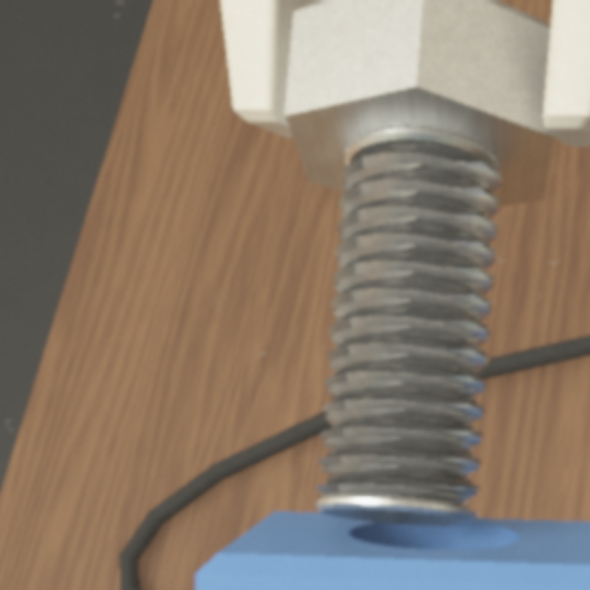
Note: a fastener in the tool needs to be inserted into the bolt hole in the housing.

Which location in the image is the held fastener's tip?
(396, 517)
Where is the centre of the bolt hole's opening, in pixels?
(435, 533)
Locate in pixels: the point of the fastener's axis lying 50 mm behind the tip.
(427, 118)
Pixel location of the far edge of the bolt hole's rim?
(434, 519)
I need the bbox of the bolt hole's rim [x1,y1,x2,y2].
[348, 519, 519, 549]
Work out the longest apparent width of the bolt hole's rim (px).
171 px
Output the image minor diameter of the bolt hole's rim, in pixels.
30 px
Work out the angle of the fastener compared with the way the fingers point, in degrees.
16°
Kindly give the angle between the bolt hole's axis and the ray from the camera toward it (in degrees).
80°
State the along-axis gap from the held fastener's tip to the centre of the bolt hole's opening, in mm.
2.4 mm
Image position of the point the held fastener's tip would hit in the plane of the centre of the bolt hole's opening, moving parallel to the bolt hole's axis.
(396, 537)
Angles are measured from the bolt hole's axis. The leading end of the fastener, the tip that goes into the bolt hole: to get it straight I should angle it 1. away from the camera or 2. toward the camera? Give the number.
1
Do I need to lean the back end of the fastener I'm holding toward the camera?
Yes.
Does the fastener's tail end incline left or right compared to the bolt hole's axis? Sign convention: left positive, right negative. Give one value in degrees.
-3
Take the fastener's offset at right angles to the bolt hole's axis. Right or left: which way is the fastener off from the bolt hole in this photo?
It's off to the left.
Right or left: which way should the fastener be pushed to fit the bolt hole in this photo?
It should be pushed to the right.
